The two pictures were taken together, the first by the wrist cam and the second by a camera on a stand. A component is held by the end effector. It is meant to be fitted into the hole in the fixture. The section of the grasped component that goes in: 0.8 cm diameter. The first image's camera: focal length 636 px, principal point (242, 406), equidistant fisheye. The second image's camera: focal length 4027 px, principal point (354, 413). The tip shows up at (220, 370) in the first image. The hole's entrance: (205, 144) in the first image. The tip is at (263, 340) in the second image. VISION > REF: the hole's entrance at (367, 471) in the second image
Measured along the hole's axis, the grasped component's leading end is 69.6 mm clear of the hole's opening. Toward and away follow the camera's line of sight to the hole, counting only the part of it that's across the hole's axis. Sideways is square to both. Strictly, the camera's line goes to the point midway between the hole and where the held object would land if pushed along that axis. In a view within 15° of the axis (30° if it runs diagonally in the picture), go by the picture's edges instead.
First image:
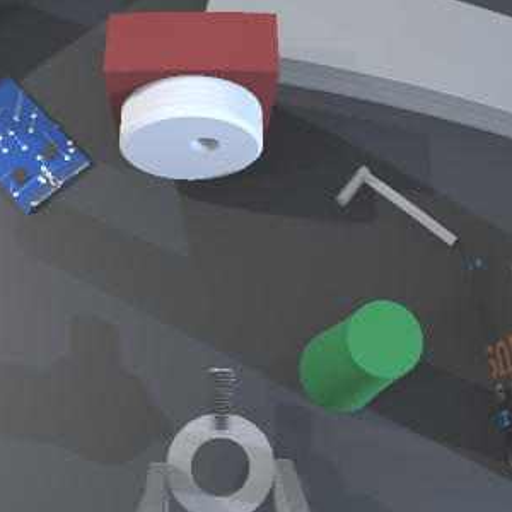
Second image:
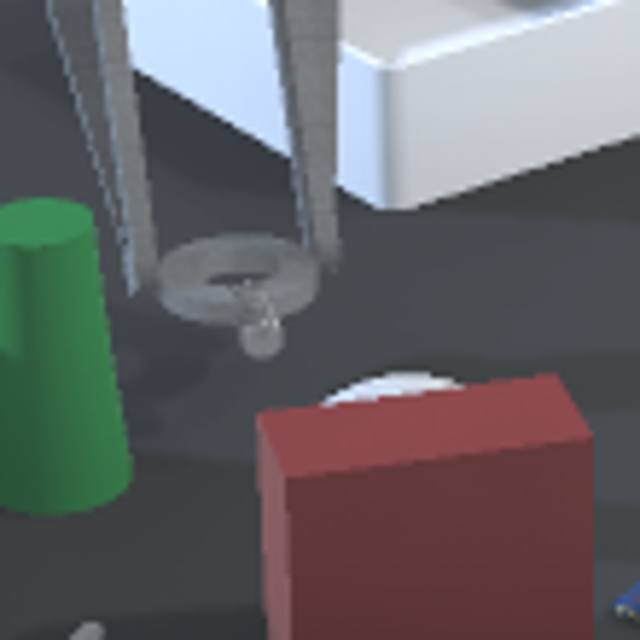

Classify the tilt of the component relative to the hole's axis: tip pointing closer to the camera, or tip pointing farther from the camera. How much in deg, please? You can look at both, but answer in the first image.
closer, 1 degree

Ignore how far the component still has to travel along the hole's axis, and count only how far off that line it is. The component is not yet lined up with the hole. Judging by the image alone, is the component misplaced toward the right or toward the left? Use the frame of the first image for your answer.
Toward the right

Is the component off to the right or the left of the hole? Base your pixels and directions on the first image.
It's off to the right.

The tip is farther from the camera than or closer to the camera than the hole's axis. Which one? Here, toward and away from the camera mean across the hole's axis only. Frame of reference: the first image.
farther

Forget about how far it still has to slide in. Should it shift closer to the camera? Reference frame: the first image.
Yes
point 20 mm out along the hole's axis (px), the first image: (205, 202)
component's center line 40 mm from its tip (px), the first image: (220, 507)
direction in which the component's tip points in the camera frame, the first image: [0.00, -1.00, 0.08]
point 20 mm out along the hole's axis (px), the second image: (342, 418)
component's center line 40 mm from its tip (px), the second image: (226, 255)
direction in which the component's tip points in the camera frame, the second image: [0.20, 0.43, -0.88]
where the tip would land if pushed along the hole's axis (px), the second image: (343, 516)
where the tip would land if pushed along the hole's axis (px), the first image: (218, 156)

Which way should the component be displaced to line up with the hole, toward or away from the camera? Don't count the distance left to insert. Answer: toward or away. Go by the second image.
toward

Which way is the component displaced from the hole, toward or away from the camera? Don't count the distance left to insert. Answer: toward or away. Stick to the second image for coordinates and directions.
away
